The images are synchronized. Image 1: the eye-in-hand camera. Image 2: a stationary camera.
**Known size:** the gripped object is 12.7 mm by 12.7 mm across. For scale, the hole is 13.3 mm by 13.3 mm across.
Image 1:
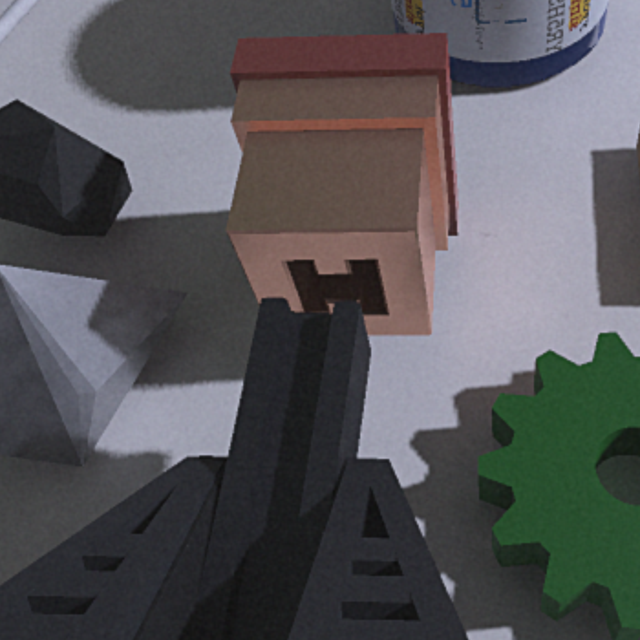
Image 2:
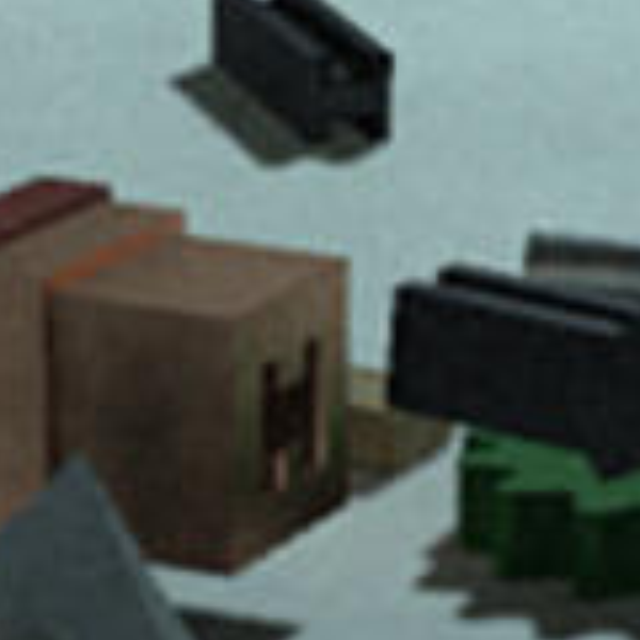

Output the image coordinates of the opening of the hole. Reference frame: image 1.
(337, 289)
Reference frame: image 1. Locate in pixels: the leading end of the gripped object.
(320, 320)
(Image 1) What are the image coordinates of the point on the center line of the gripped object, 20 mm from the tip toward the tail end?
(296, 460)
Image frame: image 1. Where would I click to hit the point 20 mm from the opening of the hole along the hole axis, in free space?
(323, 403)
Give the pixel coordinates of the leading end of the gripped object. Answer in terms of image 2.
(413, 332)
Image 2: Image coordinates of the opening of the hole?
(293, 416)
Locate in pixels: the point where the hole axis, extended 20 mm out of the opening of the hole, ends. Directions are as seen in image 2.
(473, 443)
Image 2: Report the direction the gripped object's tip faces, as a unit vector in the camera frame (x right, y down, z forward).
[-0.91, -0.25, 0.33]
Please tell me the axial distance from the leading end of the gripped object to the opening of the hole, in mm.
12.9
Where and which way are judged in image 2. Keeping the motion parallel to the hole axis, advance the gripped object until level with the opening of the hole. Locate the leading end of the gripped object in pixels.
(297, 316)
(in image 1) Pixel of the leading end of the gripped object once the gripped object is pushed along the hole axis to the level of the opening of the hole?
(329, 245)
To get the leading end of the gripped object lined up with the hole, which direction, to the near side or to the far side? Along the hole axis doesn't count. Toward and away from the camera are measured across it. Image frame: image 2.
Far side
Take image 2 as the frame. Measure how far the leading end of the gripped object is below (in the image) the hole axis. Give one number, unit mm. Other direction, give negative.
-10.0
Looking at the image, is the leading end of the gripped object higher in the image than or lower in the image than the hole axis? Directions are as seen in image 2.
Higher
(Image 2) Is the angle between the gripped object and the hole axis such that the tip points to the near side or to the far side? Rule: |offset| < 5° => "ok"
ok
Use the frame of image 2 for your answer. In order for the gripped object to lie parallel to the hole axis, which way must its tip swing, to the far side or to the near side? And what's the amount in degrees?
2° to the near side
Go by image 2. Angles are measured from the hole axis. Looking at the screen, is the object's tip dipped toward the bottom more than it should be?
No
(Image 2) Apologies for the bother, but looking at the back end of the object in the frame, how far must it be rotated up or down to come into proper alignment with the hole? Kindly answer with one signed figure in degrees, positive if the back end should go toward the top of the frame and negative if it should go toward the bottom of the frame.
+4°
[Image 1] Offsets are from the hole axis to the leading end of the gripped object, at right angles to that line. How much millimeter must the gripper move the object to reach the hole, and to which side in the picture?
1.9 mm to the right
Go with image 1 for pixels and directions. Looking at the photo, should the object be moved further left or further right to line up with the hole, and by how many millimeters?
Further right, 1.9 mm
